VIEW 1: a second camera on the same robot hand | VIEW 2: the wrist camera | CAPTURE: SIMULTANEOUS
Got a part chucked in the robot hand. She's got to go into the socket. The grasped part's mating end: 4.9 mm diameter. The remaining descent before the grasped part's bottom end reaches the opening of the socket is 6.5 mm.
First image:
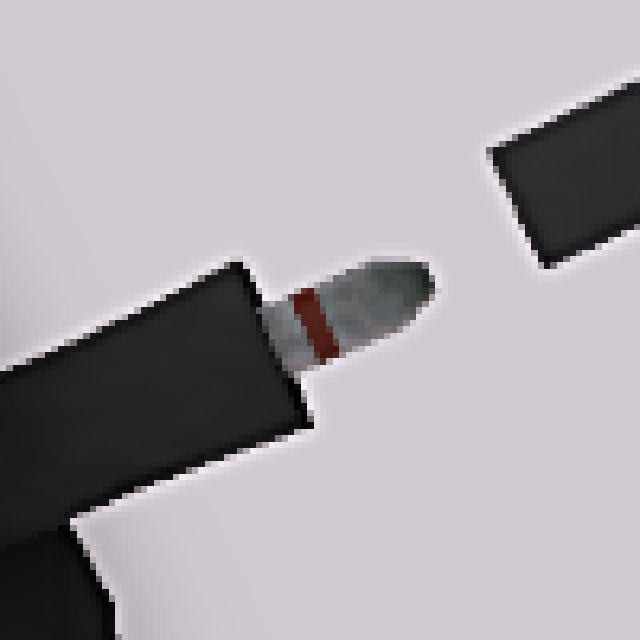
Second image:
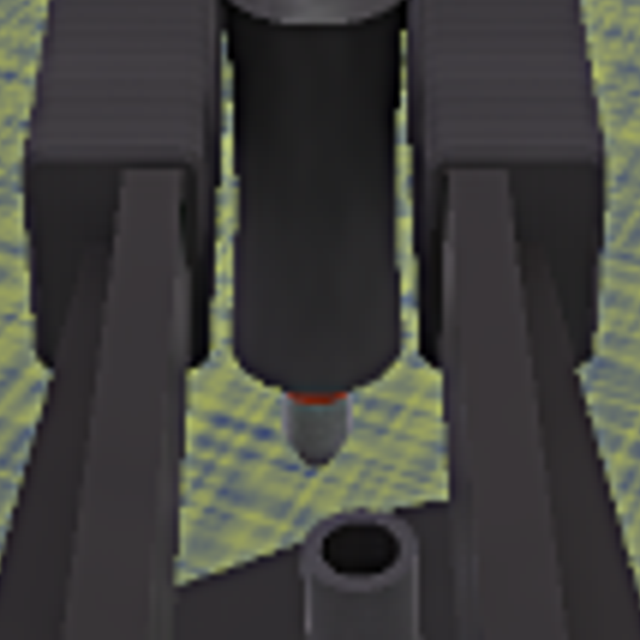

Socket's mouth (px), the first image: (514, 210)
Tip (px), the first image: (431, 276)
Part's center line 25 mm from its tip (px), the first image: (75, 428)
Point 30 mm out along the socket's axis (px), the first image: (83, 411)
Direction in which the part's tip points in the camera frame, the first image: [0.90, -0.40, -0.17]
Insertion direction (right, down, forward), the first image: [0.89, -0.42, -0.18]
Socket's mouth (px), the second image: (360, 549)
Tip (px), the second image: (317, 458)
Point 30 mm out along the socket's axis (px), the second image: (346, 206)
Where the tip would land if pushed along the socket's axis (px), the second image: (320, 527)
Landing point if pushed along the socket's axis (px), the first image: (525, 232)

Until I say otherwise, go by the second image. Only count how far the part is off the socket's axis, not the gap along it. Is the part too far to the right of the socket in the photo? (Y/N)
N

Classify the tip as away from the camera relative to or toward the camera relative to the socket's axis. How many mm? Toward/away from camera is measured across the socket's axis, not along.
Away, 2.4 mm

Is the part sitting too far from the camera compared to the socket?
Yes

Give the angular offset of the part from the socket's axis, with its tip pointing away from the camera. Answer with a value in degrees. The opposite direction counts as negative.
0

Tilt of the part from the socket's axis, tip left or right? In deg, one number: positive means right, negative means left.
-2
